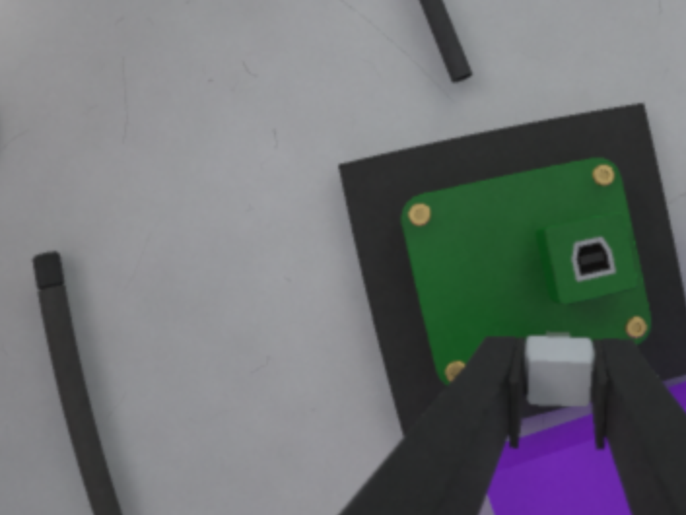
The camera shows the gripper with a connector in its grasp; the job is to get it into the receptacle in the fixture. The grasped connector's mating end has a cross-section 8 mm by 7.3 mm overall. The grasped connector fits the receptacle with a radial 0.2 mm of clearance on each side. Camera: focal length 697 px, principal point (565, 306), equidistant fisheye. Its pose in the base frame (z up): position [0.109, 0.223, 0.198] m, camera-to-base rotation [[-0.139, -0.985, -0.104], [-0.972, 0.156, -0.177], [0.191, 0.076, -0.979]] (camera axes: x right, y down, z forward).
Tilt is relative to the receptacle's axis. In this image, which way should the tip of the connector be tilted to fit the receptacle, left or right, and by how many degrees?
Left, 9.4 degrees
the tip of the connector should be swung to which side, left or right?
left
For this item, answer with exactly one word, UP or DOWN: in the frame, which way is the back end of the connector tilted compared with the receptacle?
DOWN
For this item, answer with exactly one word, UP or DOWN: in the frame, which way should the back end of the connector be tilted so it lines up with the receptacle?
UP
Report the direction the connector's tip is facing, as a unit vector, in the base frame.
[0.10, -0.18, -0.98]
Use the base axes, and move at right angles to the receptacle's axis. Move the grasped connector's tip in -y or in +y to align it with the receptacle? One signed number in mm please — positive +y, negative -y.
-14
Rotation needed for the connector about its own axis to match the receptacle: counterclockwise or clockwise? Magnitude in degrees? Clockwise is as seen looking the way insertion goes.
Counterclockwise, 14.7°
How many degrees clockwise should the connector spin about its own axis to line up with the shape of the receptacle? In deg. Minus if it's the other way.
-14.7
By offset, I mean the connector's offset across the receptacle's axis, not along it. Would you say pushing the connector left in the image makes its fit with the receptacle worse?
Yes
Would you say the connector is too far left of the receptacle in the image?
Yes
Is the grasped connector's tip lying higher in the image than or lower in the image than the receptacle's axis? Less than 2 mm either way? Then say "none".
Lower
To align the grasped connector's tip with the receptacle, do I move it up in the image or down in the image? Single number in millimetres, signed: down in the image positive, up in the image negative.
-21
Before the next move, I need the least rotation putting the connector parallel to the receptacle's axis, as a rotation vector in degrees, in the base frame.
[10, 6, 0]
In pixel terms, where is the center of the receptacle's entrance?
(592, 258)
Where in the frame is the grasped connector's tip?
(557, 346)
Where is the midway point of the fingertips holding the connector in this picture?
(558, 367)
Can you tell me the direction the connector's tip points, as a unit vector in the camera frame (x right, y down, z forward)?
[-0.03, -0.21, 0.98]
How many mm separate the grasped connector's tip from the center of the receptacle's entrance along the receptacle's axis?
Hard to tell when looking along the axis: probably 8 to 27 mm. A side view would settle it.
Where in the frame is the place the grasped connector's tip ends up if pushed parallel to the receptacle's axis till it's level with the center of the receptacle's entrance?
(549, 340)
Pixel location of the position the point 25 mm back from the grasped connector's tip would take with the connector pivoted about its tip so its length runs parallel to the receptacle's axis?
(578, 362)
